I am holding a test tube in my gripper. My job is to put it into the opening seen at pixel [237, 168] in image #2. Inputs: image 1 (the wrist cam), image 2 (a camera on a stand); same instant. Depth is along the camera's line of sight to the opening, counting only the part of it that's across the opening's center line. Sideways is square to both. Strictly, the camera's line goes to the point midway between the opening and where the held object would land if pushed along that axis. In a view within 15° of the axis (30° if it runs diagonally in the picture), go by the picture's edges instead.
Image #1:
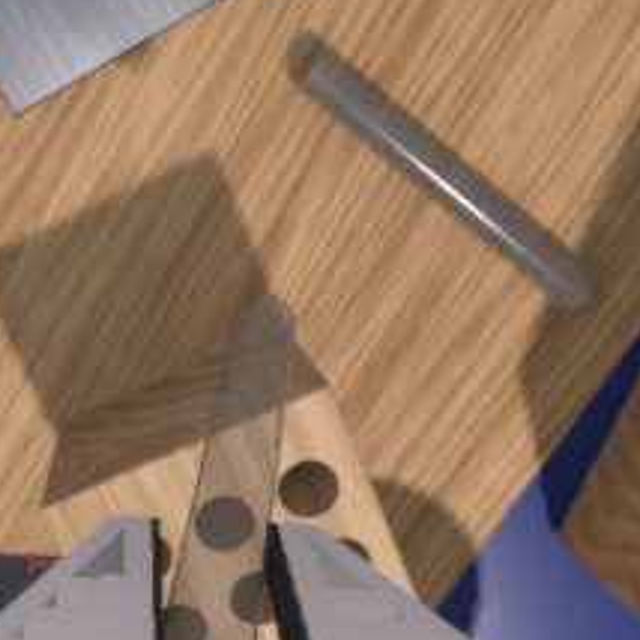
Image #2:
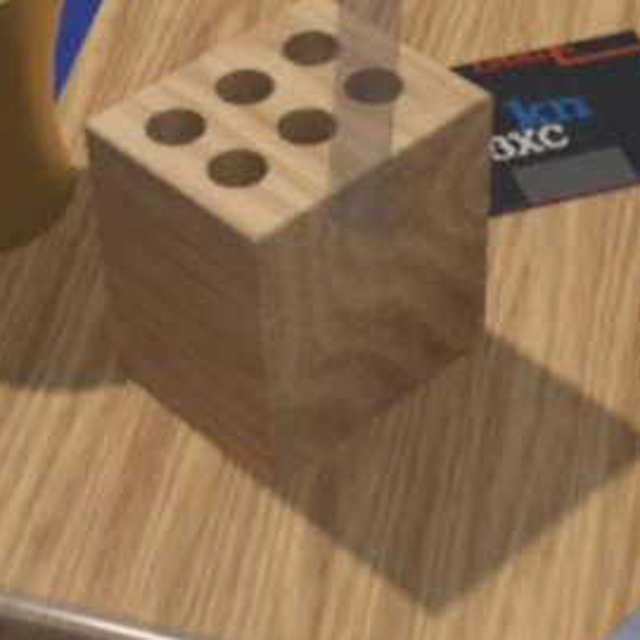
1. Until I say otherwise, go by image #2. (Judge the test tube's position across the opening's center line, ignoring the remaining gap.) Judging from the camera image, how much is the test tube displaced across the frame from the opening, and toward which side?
19.9 mm toward the right
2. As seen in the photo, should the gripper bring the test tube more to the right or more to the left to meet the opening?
It should bring it more to the left.
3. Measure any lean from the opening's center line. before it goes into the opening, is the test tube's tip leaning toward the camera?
yes
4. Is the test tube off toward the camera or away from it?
toward
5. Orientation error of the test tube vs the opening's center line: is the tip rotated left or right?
Left
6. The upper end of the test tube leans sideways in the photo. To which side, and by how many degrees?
Right, 6°
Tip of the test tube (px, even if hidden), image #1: (265, 320)
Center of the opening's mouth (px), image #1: (308, 489)
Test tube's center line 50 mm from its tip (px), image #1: (234, 493)
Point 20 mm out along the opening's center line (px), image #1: (328, 528)
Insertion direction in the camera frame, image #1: [0.02, -0.28, 0.96]
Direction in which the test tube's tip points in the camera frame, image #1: [0.20, -0.53, 0.82]
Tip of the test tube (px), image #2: (355, 220)
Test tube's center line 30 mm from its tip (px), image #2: (367, 43)
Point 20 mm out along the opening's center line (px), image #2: (230, 76)
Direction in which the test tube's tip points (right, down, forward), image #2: [-0.06, 0.88, 0.47]
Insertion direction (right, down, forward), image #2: [0.03, 0.69, 0.73]
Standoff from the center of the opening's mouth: 11.3 mm
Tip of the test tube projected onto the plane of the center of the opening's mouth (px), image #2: (357, 271)
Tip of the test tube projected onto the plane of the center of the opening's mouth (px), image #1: (257, 310)
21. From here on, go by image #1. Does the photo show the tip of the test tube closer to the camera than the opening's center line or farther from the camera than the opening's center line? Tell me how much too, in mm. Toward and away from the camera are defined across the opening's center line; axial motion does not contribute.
Closer, 34.6 mm
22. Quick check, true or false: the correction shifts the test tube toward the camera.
False
